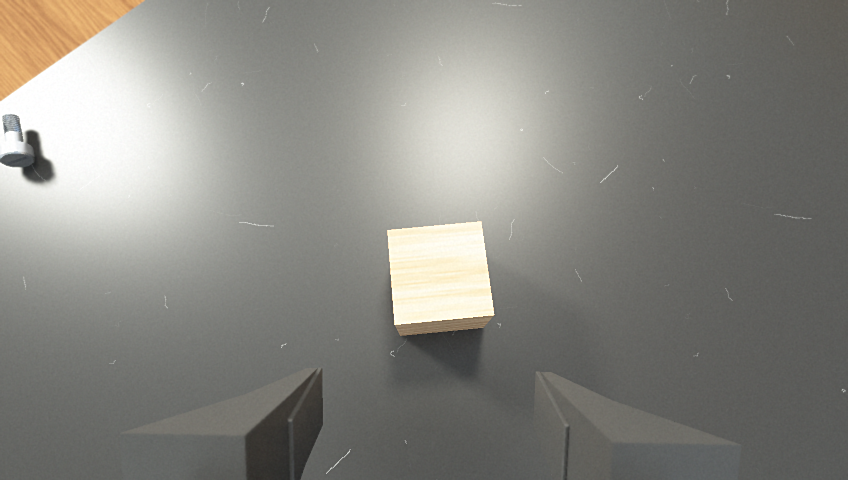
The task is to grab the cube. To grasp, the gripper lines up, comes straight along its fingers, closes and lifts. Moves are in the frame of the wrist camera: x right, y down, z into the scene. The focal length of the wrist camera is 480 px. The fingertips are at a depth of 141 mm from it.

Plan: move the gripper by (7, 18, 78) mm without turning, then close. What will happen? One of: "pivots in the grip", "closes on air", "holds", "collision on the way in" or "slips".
closes on air
